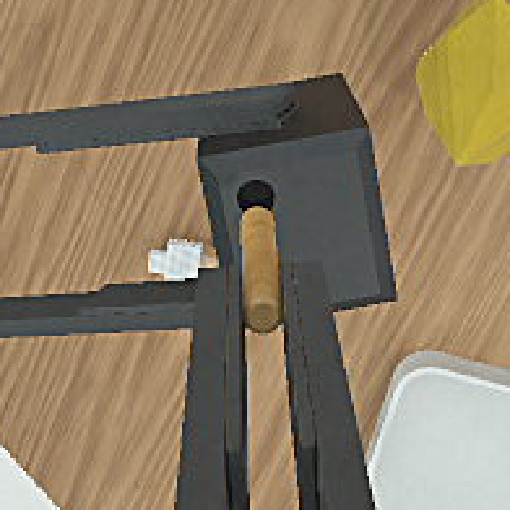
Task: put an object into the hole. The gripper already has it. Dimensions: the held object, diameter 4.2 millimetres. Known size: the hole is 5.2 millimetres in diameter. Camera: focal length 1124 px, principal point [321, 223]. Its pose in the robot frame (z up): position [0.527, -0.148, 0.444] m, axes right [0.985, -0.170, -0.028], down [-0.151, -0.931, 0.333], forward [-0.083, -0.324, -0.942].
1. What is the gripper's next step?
It's lined up and straight, so slide it straight in.

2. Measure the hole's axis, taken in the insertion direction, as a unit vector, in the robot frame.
[-0.10, -0.02, -0.99]

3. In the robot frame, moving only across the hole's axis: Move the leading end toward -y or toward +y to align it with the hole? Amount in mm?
0.0 mm

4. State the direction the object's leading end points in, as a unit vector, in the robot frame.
[-0.10, -0.02, -0.99]
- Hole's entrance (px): [256, 197]
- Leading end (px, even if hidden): [257, 221]
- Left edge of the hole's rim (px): [236, 198]
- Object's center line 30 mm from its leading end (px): [262, 308]
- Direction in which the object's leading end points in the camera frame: [-0.07, -0.30, 0.95]
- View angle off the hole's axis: 16°
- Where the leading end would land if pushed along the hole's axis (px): [256, 197]
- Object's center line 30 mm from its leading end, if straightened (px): [262, 308]
